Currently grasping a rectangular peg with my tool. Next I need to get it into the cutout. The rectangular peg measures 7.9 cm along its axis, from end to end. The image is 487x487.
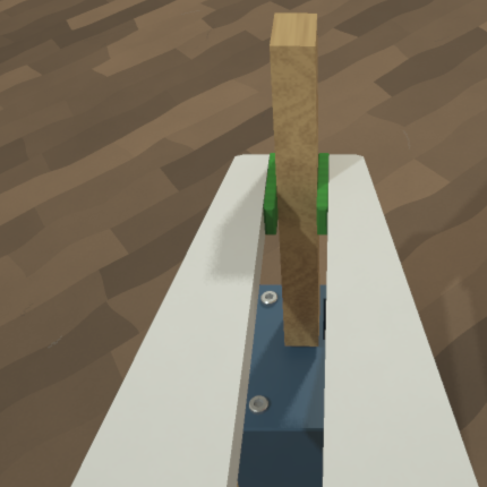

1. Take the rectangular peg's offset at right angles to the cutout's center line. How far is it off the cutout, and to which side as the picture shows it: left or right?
9.0 mm to the left

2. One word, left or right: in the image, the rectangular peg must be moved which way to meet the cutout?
right

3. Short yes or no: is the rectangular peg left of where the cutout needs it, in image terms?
Yes

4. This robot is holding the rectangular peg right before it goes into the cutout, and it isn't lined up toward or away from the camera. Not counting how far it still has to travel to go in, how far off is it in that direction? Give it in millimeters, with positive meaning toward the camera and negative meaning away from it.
+3.5 mm

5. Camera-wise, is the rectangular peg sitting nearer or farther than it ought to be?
nearer

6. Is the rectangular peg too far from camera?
No
